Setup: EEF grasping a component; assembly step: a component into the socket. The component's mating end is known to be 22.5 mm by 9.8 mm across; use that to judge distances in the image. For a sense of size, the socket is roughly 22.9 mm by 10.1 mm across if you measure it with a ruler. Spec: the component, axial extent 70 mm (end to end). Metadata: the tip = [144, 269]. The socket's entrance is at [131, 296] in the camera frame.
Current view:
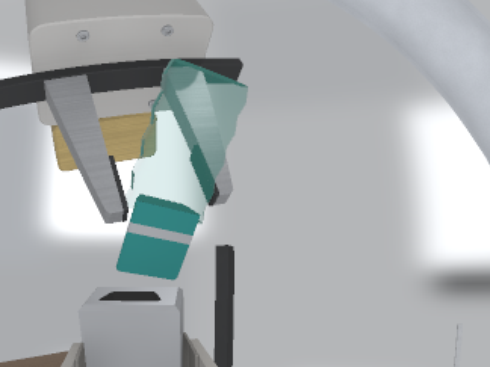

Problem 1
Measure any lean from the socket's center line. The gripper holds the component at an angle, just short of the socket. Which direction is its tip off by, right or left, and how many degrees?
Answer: Left, 19 degrees

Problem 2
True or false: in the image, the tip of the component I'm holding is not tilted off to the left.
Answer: False

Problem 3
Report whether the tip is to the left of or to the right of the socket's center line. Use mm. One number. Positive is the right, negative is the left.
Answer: 5

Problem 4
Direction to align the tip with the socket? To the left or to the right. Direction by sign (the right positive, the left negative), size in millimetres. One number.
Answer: -5

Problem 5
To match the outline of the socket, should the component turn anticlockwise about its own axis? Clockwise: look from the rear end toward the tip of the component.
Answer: No

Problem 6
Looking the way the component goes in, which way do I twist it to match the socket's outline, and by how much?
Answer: Clockwise, 22°

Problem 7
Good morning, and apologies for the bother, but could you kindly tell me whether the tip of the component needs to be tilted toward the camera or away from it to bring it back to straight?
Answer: Toward

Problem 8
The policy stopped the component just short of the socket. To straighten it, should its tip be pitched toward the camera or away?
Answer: Its tip should be pitched toward the camera.
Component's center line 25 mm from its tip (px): [166, 203]
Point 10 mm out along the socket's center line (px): [129, 269]
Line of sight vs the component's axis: 66 deg
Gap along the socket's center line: 11 mm
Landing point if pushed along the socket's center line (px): [145, 297]
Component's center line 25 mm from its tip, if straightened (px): [140, 198]
